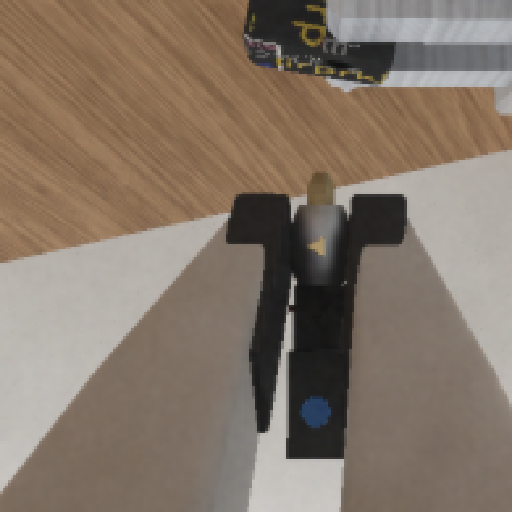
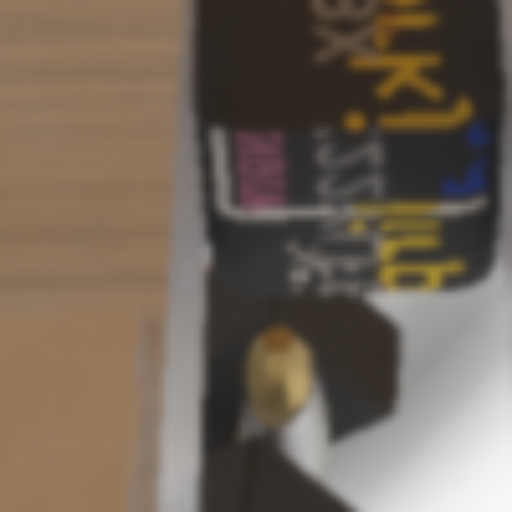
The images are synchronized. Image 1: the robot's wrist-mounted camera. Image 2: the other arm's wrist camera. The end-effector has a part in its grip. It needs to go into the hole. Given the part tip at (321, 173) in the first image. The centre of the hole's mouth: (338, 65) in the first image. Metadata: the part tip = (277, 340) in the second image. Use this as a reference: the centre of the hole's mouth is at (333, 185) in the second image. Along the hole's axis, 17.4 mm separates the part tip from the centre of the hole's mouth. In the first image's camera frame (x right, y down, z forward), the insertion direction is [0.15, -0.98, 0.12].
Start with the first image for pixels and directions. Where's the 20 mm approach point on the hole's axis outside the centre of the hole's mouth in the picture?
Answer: (317, 193)
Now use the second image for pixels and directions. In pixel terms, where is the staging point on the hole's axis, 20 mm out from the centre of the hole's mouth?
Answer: (339, 359)
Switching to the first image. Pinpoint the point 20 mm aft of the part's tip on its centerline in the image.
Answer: (319, 310)
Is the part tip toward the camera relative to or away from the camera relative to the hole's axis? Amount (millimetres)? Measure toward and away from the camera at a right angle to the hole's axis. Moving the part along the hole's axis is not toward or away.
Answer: 3.9 mm toward
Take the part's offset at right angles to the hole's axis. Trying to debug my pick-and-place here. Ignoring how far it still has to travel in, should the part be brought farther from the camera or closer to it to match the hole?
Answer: Farther
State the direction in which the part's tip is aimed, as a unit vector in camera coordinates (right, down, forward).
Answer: [0.00, -0.99, 0.10]
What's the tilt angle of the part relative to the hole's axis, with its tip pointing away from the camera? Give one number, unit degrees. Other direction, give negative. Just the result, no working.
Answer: 0
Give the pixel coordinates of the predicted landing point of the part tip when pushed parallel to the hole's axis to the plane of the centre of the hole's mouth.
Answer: (339, 59)
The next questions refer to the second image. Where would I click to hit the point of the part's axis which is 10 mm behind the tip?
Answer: (283, 437)
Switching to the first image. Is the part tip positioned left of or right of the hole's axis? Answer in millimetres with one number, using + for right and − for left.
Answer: 0.0
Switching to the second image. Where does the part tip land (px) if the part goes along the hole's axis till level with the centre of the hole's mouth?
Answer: (267, 187)
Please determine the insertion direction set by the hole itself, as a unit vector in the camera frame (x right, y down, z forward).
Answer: [-0.01, -0.69, -0.73]
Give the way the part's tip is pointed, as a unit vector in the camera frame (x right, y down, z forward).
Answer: [-0.02, -0.79, -0.62]
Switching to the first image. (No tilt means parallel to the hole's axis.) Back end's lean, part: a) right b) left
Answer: a
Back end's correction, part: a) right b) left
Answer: b
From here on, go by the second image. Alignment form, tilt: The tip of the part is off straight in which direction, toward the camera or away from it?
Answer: The tip is off straight by 8° away from the camera.
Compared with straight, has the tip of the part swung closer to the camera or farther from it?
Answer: farther
